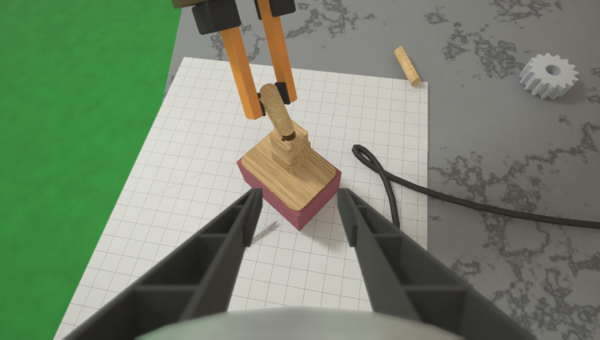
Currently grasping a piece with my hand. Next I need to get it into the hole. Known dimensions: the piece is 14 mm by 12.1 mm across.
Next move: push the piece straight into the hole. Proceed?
No. Tilt the piece's rear end 9 degrees right and 6 degrees to the far side, pivoting on its lower end. Turn it 2 degrees counterclockwise, as seen from its rear end. Shift the piece 1.0 mm right and 0.8 mm to the far side. Then guide it straight in.
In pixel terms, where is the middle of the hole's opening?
[288, 134]
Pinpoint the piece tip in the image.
[286, 129]
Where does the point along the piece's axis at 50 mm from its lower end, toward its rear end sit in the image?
[269, 94]
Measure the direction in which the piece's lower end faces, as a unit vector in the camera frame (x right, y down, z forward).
[0.19, 0.34, 0.92]
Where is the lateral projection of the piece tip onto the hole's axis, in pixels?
[287, 128]
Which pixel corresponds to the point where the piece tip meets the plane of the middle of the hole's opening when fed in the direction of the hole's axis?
[287, 135]
